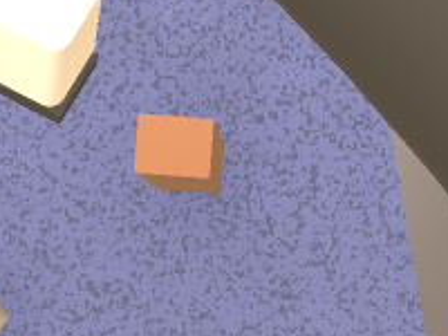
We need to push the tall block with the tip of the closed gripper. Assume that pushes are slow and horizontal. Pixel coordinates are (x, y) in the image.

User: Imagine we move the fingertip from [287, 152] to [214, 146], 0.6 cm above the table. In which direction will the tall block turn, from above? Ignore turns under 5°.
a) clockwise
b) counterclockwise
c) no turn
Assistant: b
